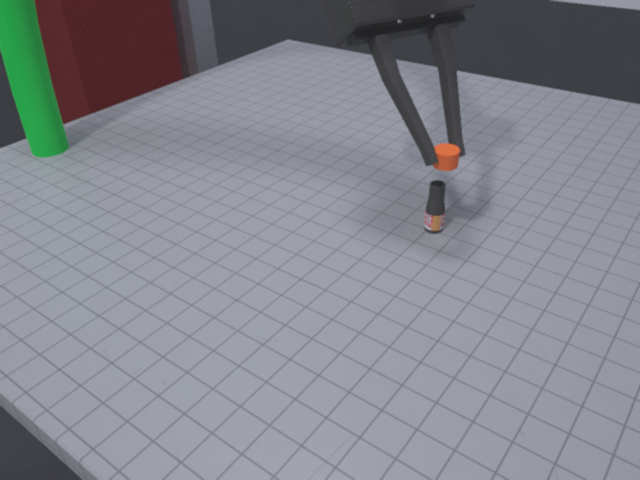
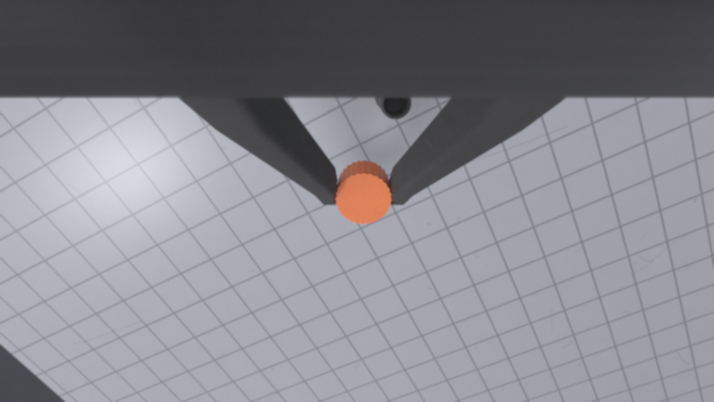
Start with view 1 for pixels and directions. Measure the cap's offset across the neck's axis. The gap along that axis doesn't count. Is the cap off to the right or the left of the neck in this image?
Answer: The right

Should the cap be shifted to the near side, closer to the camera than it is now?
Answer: No

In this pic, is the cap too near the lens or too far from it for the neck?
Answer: Too near

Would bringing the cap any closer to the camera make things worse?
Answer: Yes
